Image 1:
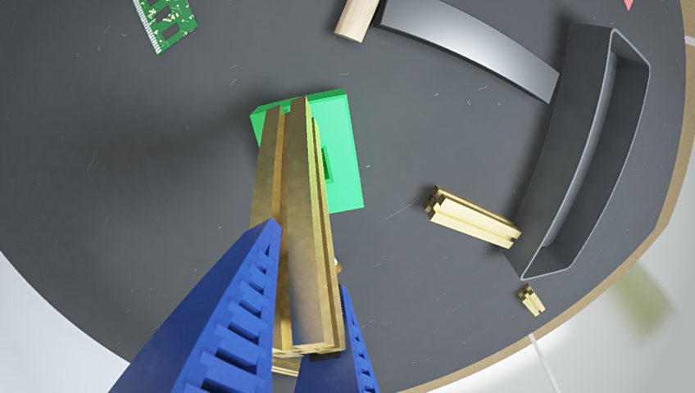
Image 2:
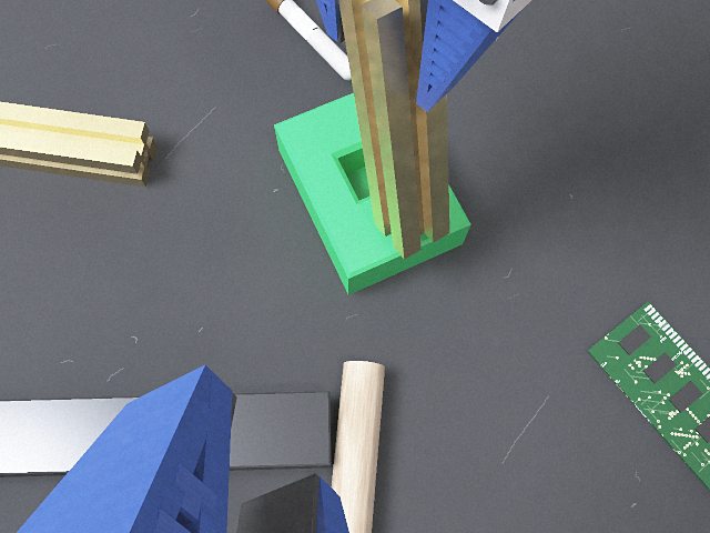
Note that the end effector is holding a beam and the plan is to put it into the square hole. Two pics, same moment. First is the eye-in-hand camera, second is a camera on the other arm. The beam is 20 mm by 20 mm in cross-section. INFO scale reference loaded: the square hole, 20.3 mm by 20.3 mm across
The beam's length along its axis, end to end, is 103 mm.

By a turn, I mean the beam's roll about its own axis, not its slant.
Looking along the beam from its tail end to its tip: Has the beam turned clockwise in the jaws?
Yes
